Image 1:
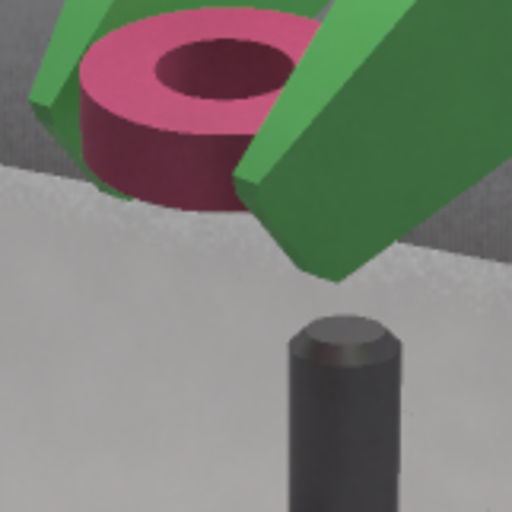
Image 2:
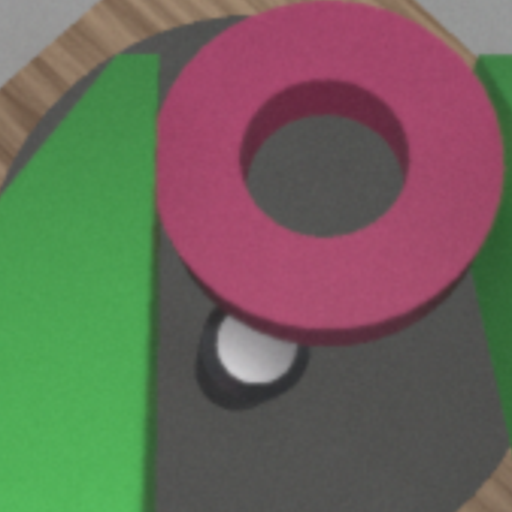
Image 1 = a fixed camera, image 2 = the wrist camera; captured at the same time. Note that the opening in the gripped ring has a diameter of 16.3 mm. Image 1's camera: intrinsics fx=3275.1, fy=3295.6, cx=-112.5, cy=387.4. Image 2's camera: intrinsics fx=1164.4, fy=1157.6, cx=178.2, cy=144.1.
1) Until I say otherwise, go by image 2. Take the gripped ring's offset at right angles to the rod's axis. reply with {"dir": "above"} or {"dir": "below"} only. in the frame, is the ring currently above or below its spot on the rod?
{"dir": "above"}
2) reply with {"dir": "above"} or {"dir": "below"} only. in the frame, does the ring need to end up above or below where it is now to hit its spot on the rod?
{"dir": "below"}
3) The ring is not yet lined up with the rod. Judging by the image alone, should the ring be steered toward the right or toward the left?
Toward the left
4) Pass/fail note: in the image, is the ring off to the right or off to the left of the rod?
Off to the right
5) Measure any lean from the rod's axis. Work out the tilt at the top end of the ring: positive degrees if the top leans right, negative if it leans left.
-7.0°
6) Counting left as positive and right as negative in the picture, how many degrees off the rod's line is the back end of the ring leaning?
7.0°
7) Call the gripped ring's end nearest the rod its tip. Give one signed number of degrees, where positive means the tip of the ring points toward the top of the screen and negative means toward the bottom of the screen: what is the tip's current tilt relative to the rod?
-5.4
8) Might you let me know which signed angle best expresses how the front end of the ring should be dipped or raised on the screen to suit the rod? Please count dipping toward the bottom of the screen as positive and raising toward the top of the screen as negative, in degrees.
-5.4°
